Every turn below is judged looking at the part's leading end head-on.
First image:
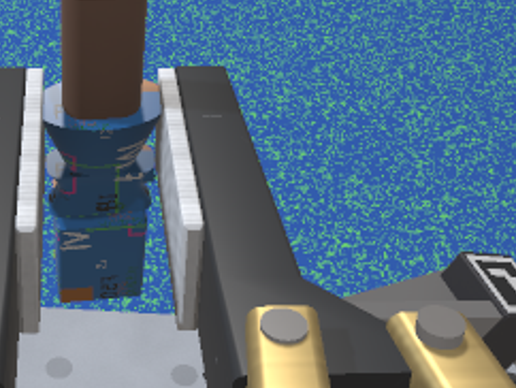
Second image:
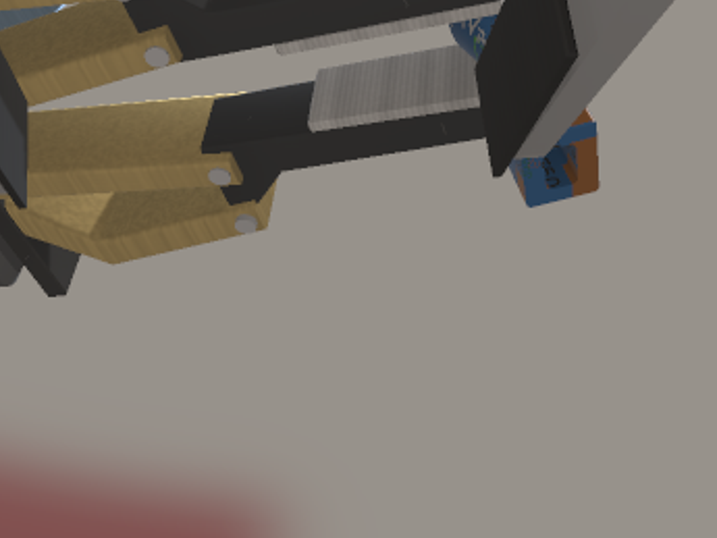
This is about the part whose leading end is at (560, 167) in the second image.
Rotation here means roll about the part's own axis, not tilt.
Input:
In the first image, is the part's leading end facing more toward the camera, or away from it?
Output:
Away
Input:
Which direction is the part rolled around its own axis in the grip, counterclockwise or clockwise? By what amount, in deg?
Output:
5° clockwise
